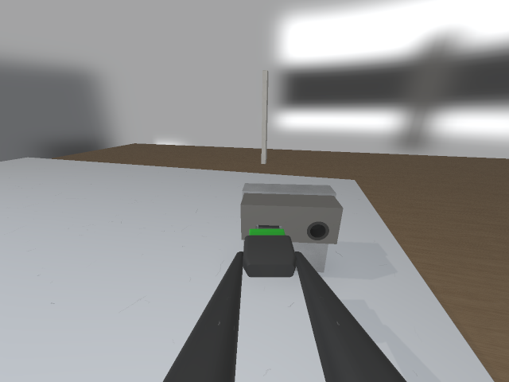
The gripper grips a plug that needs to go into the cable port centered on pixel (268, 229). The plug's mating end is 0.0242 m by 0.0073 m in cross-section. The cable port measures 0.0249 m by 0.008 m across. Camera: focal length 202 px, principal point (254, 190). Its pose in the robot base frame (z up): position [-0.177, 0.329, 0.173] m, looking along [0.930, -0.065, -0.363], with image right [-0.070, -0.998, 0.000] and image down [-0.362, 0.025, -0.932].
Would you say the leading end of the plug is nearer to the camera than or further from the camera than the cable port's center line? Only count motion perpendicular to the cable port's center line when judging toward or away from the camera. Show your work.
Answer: Leading end at (266, 232), cable port at (268, 229)
Gap along the axis ≈ 40.1 mm
Pushed straight in, it lands at (267, 207)
Its miss has a component of 21.3 px nearer to the camera
Scale that way ≈ 0.98 px/mm
Offset = 21.3 / 0.98 = 21.7 mm
Answer: Nearer
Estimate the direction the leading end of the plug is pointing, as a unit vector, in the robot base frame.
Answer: [1.00, -0.07, 0.00]
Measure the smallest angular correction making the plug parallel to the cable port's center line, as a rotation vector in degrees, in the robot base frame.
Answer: [0, 0, -4]
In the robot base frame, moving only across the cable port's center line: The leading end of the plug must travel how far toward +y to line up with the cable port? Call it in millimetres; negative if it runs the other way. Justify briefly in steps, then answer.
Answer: Move to the right ≈ 1.6 mm, along [-0.15, -0.99, 0.00]
Move further from the camera ≈ 21.8 mm, along [0.00, 0.00, -1.00]
y: 1.6 × -0.99 + 21.8 × 0.0 = -1.6 mm
Answer: -1.6
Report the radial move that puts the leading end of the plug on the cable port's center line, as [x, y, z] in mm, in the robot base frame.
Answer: [-0.2, -1.7, -21.8]
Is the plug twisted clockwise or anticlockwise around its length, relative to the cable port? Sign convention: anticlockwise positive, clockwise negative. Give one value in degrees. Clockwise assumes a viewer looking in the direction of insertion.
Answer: 0
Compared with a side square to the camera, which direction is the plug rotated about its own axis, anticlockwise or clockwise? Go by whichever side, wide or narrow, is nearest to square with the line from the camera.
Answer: Clockwise
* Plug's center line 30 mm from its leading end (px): (269, 262)
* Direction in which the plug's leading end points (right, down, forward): [0.00, -0.37, 0.93]
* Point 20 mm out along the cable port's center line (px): (268, 242)
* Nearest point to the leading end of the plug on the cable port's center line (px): (268, 258)
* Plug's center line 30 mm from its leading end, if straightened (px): (265, 262)
